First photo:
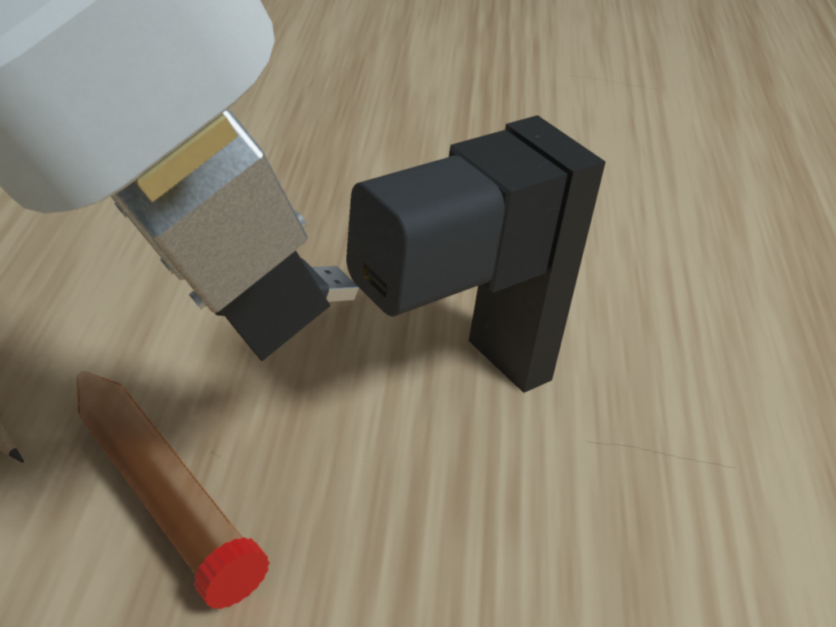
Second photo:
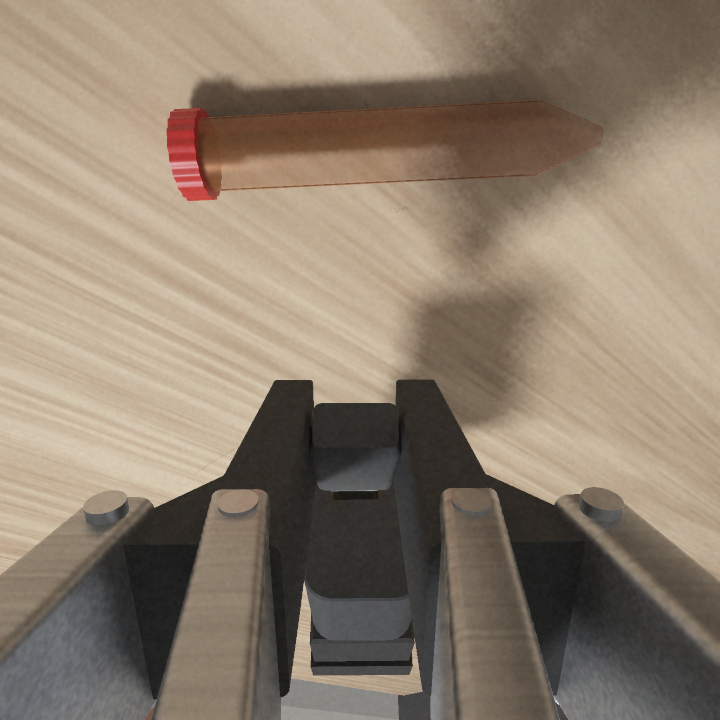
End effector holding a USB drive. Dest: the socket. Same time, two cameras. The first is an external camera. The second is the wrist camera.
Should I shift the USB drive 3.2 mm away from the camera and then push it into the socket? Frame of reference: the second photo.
Not yet. Swing the USB drive's back end 16.5 degrees away from the camera, pivoting on its tip. Then make that move, and slide it straight in.
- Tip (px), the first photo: (346, 282)
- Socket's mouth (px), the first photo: (374, 280)
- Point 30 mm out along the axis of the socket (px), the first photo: (287, 310)
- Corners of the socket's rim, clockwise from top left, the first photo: (363, 262), (387, 284), (385, 298), (362, 275)
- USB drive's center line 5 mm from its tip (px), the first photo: (332, 283)
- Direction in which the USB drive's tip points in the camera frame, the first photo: [0.75, -0.06, 0.65]
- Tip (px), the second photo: (354, 482)
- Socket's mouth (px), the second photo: (355, 490)
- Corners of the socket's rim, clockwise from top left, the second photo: (332, 482), (378, 482), (379, 499), (331, 499)
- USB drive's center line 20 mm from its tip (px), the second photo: (354, 462)
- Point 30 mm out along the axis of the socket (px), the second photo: (355, 427)
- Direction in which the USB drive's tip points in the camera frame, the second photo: [-0.02, 0.43, 0.90]
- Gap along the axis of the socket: 10.6 mm
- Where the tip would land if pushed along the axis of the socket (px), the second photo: (354, 501)
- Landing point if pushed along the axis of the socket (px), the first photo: (376, 272)
